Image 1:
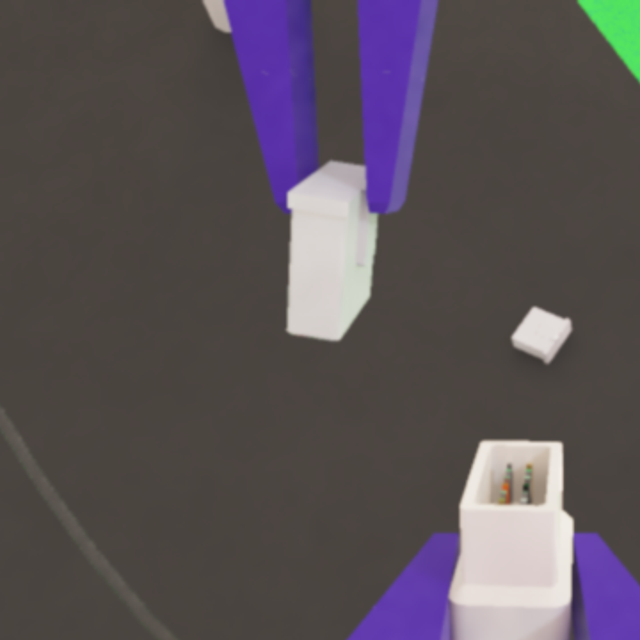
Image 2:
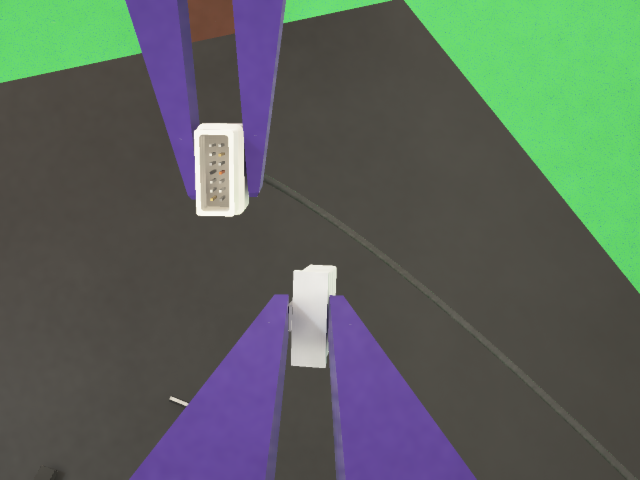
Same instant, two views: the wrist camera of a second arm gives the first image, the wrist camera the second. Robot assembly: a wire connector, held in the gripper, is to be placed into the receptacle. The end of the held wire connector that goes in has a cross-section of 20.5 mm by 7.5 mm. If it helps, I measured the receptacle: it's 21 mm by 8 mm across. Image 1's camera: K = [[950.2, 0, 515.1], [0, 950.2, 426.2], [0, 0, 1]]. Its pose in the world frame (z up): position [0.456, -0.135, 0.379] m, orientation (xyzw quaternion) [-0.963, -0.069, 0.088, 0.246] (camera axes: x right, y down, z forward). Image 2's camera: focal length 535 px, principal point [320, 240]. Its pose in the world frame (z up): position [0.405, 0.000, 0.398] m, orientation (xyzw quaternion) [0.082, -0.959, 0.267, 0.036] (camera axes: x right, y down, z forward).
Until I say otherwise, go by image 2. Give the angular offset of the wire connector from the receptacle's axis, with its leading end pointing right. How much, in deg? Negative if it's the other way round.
9
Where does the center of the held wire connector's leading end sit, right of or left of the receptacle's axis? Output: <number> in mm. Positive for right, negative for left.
29.1
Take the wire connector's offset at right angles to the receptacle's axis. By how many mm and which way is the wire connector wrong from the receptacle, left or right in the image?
29.1 mm right
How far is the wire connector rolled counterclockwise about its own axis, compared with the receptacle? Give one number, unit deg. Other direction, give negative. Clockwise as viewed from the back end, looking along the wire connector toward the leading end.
0
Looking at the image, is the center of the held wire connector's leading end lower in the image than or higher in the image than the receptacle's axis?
lower
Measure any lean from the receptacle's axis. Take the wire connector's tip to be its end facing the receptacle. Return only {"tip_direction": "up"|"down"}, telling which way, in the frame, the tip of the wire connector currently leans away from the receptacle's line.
{"tip_direction": "down"}
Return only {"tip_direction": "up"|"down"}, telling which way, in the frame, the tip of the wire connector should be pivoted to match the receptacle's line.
{"tip_direction": "up"}
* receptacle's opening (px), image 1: [515, 472]
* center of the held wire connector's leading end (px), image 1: [330, 313]
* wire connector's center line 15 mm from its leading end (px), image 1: [336, 215]
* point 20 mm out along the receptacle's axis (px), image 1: [515, 306]
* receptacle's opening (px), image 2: [214, 173]
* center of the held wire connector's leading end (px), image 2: [321, 303]
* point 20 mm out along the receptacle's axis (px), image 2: [199, 182]
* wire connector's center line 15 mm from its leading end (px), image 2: [312, 315]
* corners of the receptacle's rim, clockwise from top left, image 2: [198, 134], [228, 135], [229, 211], [201, 211]
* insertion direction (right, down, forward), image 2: [-0.01, -0.23, 0.97]
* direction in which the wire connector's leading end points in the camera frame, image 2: [0.14, -0.07, 0.99]
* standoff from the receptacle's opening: 12.9 mm
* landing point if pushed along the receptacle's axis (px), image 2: [320, 288]
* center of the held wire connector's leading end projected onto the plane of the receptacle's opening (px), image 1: [335, 397]
